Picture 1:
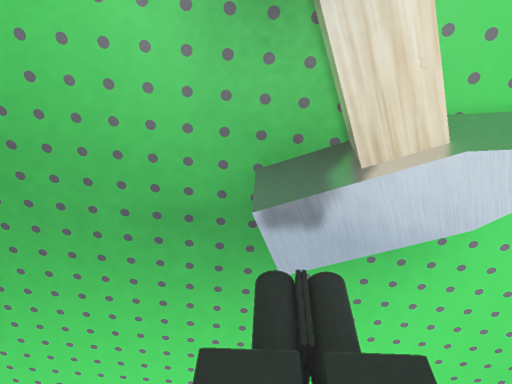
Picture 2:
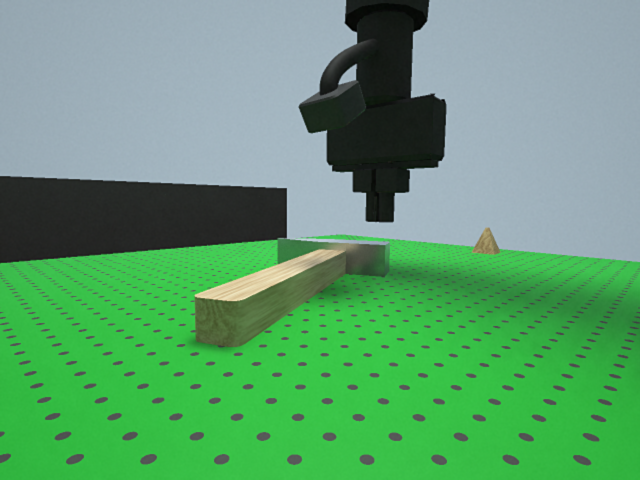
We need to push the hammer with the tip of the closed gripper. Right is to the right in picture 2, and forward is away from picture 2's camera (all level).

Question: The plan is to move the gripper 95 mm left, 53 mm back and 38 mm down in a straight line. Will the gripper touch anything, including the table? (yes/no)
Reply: yes
